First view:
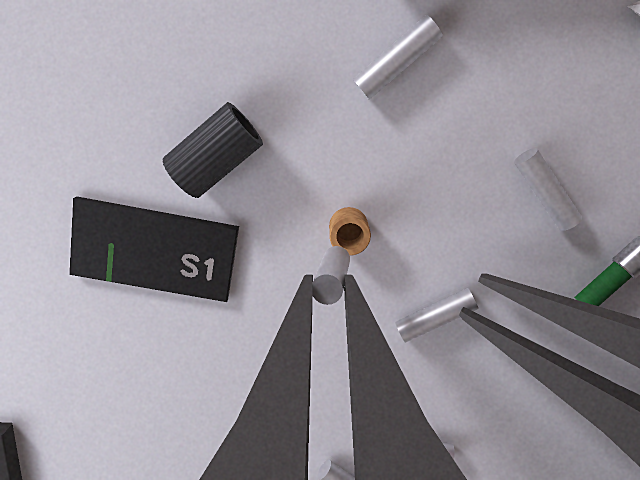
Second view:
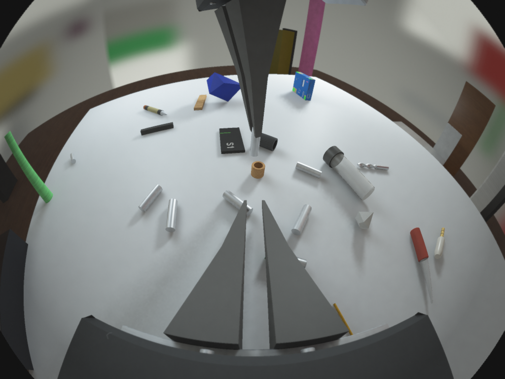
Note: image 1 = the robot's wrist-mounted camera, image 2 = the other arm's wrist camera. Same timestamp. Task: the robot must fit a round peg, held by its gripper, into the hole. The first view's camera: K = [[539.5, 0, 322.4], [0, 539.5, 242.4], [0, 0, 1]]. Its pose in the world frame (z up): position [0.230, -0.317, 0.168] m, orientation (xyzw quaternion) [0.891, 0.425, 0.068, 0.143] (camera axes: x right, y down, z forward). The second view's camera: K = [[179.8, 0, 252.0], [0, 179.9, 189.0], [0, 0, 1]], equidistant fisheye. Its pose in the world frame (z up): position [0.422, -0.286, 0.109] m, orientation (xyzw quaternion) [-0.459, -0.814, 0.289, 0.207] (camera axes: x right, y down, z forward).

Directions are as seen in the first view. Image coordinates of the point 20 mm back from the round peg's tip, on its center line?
(331, 276)

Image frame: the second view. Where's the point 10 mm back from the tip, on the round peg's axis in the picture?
(254, 146)

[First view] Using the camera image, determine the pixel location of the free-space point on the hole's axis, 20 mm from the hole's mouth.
(353, 254)

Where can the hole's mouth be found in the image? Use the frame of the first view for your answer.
(350, 236)

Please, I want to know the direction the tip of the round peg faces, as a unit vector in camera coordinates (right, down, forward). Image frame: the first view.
[0.11, -0.25, 0.96]

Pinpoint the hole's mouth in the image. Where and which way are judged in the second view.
(258, 165)

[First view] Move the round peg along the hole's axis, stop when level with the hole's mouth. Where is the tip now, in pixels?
(336, 247)

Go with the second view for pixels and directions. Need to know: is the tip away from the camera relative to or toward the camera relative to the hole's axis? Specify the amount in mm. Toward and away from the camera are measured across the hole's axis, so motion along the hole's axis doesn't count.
2.7 mm away

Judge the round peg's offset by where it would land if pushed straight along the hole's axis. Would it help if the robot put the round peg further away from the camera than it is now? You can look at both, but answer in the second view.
No

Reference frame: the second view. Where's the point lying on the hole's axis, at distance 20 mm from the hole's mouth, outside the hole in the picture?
(260, 150)

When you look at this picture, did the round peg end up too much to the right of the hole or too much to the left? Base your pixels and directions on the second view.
left

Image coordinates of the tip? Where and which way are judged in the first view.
(336, 258)

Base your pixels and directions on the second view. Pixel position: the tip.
(253, 154)

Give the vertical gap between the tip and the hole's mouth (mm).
12.1

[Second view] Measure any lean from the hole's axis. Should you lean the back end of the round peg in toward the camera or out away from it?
toward

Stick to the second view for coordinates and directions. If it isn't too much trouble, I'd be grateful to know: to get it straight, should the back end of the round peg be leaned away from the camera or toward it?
Toward

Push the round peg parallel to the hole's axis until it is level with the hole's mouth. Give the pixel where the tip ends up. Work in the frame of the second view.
(253, 163)
